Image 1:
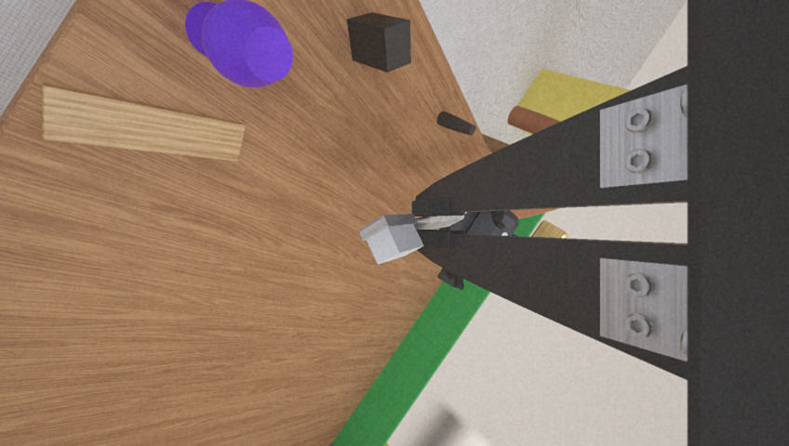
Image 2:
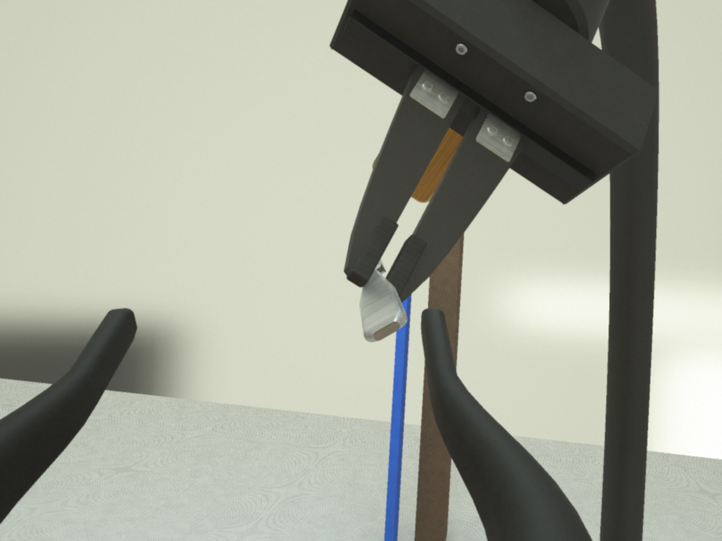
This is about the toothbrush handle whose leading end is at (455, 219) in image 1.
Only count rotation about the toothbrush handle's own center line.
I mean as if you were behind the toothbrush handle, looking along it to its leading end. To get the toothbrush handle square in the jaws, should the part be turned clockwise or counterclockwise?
clockwise

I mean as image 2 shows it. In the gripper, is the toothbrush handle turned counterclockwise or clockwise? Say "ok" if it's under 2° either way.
clockwise

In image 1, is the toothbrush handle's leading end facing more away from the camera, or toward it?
away

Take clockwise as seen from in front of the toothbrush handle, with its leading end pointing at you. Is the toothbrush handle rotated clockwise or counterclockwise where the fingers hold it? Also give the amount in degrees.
27° clockwise
